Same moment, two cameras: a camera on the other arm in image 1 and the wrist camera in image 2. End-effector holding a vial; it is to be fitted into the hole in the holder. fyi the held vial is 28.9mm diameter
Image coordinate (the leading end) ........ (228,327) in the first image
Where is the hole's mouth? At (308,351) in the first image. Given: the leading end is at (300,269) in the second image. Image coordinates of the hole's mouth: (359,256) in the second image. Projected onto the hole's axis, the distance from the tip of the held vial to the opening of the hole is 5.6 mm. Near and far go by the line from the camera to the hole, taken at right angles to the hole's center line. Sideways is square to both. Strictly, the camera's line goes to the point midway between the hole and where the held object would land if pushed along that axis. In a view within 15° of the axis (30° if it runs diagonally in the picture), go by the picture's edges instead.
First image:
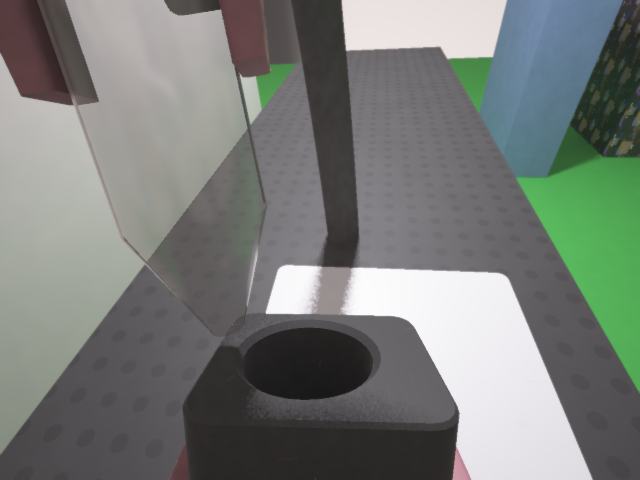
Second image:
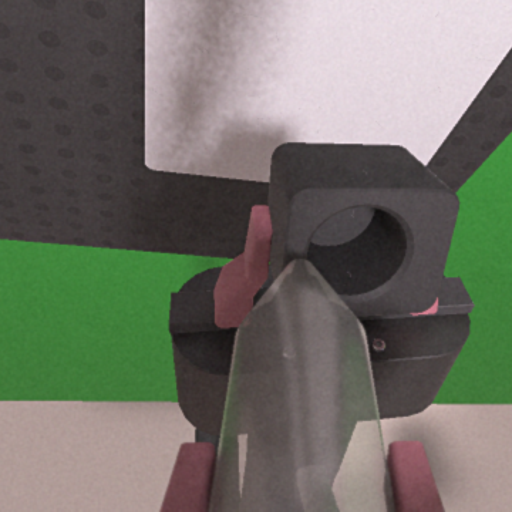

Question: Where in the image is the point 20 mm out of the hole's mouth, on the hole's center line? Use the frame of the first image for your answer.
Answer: (308,268)
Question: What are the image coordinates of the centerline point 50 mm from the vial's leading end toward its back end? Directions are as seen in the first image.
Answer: (164,94)
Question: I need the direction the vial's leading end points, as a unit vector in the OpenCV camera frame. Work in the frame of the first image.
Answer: [0.16, 0.95, 0.28]
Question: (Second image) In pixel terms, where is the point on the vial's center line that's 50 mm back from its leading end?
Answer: (301,454)
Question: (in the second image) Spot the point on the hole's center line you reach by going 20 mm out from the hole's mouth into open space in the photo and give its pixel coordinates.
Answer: (382,300)
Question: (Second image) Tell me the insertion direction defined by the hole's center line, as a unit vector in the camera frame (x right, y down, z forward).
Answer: [-0.18, -0.39, 0.91]
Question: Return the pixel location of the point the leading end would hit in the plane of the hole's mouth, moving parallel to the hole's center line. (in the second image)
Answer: (296,258)
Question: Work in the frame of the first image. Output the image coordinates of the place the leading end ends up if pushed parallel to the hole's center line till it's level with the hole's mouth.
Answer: (229,350)
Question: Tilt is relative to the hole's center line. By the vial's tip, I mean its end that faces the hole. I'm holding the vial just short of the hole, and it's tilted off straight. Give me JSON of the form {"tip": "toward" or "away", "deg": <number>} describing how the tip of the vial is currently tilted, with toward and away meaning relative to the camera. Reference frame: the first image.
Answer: {"tip": "away", "deg": 3}
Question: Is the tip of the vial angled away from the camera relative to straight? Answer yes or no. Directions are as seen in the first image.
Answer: yes
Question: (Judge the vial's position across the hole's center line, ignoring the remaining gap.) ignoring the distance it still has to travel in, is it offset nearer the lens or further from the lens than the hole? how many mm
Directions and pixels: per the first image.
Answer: further from the lens, 3 mm
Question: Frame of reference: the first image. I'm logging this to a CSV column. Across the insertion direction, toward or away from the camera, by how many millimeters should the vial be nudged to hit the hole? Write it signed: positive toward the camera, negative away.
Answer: 3
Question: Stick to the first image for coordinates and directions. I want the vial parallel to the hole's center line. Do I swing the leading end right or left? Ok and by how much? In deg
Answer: Left, 10°
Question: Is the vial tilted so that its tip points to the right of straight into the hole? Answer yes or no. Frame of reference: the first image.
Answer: yes
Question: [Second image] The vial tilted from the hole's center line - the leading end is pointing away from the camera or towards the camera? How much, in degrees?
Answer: 0°
